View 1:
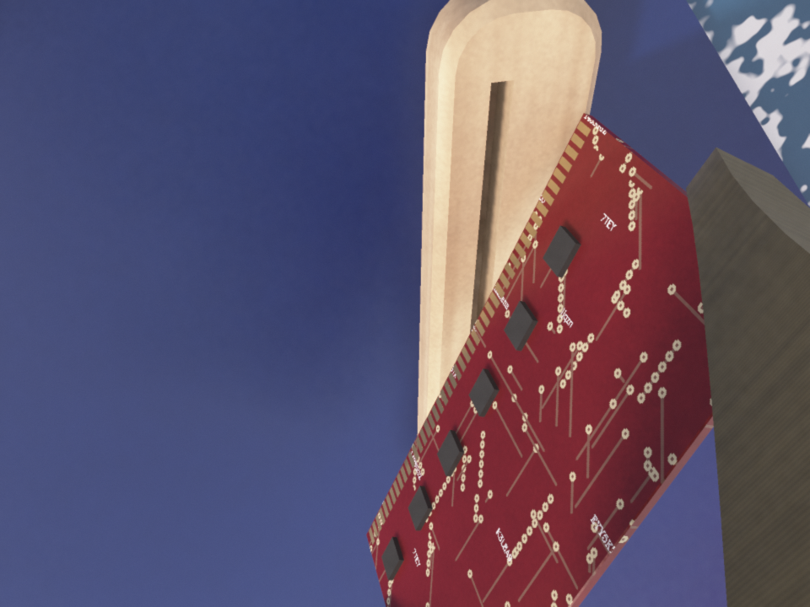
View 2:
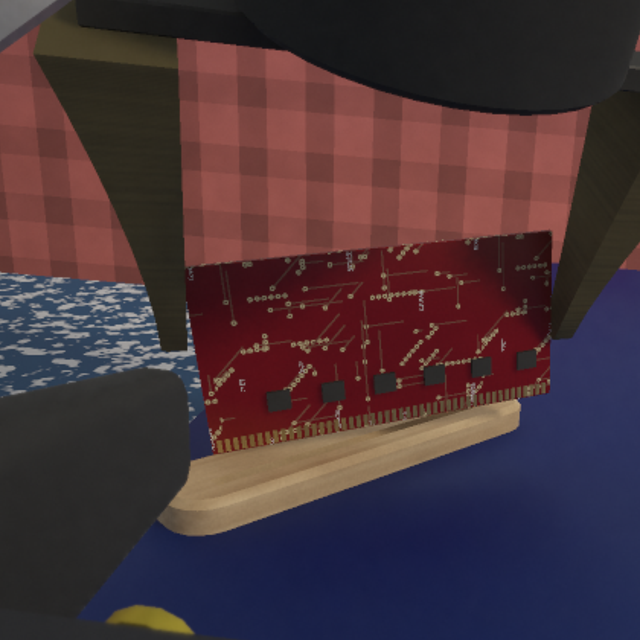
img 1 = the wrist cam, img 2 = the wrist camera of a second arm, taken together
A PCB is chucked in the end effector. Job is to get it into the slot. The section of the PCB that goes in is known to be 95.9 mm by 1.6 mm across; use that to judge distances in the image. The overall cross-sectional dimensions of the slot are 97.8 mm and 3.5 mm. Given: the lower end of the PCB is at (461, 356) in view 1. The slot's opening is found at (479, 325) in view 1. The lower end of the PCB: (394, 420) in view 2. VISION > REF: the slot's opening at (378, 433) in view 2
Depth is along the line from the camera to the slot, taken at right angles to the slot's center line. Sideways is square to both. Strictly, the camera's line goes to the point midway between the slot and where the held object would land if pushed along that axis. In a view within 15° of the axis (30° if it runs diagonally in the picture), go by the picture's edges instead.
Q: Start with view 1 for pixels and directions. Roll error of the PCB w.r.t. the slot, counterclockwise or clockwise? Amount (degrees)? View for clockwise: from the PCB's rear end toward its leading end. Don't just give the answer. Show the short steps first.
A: Across its leading end, its midline runs from (373, 526) to (579, 128)
Matched to the slot, that would run from (458, 518) to (466, 118)
So it's rolled about 24° clockwise
Answer: 24° clockwise
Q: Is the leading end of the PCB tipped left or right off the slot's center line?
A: Left
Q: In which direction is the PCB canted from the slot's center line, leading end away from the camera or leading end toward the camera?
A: Away
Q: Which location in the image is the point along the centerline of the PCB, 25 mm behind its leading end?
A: (511, 454)
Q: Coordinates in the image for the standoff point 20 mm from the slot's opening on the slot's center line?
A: (518, 405)
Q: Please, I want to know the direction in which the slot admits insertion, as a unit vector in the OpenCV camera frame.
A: [-0.26, -0.65, 0.71]
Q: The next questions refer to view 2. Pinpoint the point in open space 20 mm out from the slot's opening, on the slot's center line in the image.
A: (379, 368)
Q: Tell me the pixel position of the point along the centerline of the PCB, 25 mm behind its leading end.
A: (388, 338)
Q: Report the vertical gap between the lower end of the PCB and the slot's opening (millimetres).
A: 5.5
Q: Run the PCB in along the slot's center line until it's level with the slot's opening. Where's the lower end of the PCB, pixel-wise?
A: (393, 438)
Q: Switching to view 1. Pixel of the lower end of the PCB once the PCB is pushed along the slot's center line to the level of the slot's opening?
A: (452, 336)
